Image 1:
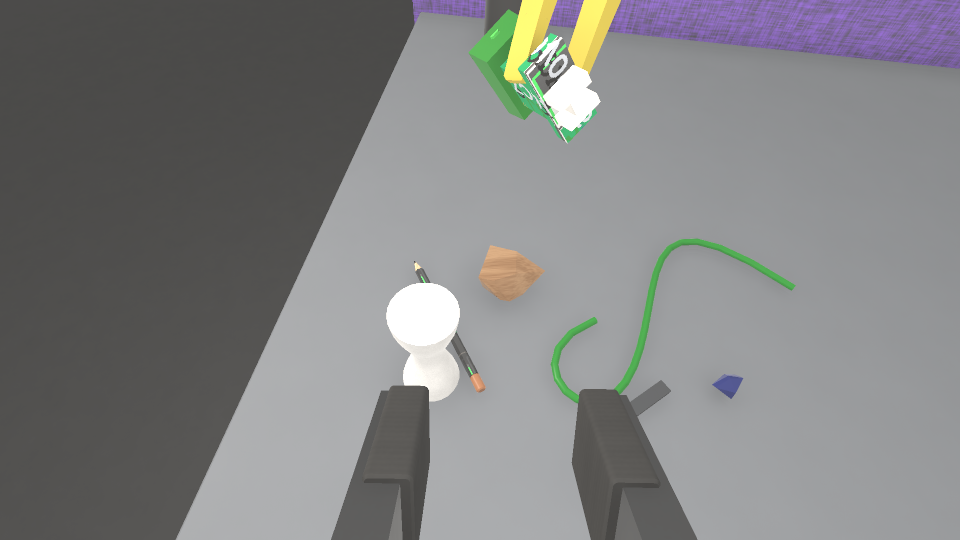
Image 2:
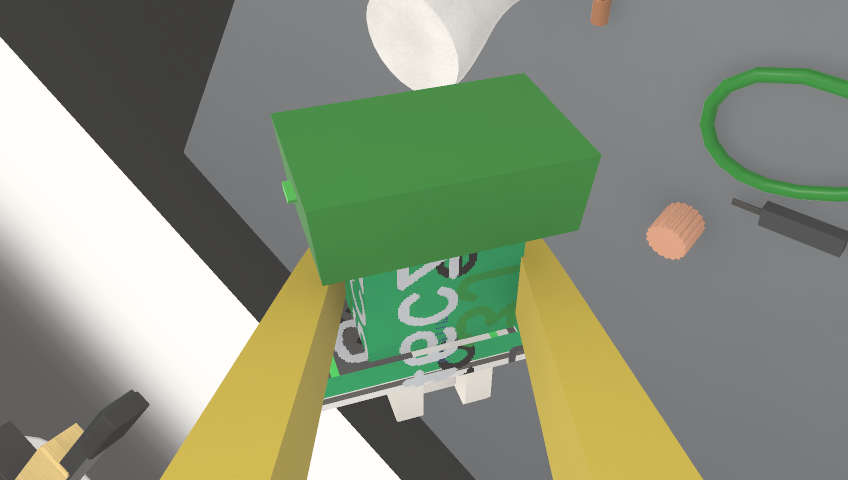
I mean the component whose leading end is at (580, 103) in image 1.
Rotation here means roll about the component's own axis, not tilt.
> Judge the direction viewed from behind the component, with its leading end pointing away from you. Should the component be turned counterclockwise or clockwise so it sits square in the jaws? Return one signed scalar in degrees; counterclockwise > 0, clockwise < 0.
-18
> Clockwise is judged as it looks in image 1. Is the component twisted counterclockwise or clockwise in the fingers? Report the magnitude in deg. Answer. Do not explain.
18° clockwise
